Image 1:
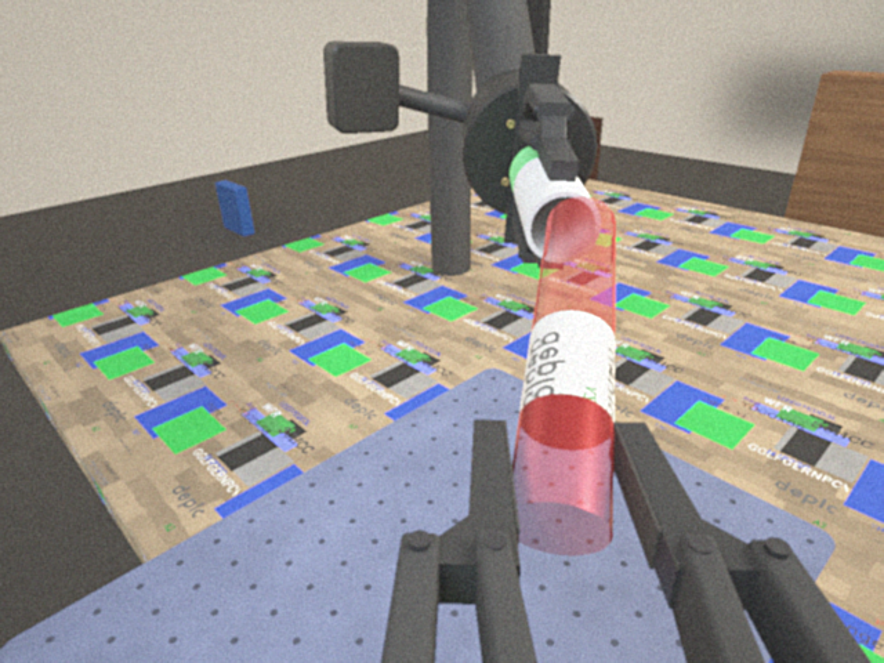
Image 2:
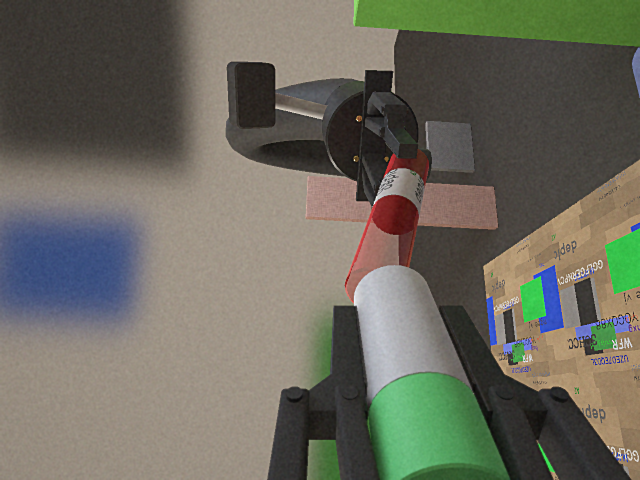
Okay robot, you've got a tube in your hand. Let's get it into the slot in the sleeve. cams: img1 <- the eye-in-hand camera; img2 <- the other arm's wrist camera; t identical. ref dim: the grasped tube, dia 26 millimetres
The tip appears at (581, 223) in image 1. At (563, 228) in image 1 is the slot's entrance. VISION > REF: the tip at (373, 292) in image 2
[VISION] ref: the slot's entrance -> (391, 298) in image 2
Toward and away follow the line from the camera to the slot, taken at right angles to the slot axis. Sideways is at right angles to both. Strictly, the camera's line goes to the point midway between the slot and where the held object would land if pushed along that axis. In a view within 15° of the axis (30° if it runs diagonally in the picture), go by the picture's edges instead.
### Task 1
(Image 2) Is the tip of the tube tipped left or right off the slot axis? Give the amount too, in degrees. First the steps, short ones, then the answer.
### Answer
Tip at (373, 292)
50 mm back along its center line: (390, 229)
If it were straight, that would be at (362, 241)
The difference has a component of 29.9 px right
At about 1.9 px/mm, that's 29.9 / 1.9 = 15.7 mm
Its tail end leans asin(15.7 / 50) = 18° that way, so its tip points left
So: Left, 18°

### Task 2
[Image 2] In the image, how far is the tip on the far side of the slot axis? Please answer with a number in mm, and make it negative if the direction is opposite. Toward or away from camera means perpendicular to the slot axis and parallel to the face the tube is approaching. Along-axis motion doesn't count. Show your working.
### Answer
Image 2: tip at (373, 292), slot at (391, 298)
Image 1: tip at (581, 223), slot at (563, 228)
Let g be the gap along the axis, d the offset away from image 2's camera, and s the offset to the right in image 2
s ≈ -6.9 mm
In image 2 it looks 4.4 mm out along the axis: 0.57 g - 0.82 d - 0.03 s = 4.4
In image 1 it looks 1.5 mm out along the axis: 0.37 g + 0.65 d + 0.66 s = 1.5
Solving: g = 11.4 mm, d = 2.8 mm
So: 2.8

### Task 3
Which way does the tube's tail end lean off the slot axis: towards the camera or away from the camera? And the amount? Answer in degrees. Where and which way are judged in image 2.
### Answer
Towards, 6°

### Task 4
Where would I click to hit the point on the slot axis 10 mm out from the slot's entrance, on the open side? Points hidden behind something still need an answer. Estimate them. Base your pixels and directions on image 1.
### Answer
(566, 236)

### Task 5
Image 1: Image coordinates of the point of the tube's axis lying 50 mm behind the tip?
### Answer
(574, 310)

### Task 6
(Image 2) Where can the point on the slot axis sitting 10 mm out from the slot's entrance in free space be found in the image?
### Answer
(388, 285)

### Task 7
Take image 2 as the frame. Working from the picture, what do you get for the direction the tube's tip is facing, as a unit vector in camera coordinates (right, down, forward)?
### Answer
[-0.28, 0.56, -0.78]

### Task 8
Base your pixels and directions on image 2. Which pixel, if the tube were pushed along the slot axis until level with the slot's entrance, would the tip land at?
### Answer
(376, 307)

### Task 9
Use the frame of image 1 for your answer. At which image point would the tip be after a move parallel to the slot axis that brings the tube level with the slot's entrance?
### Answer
(576, 214)
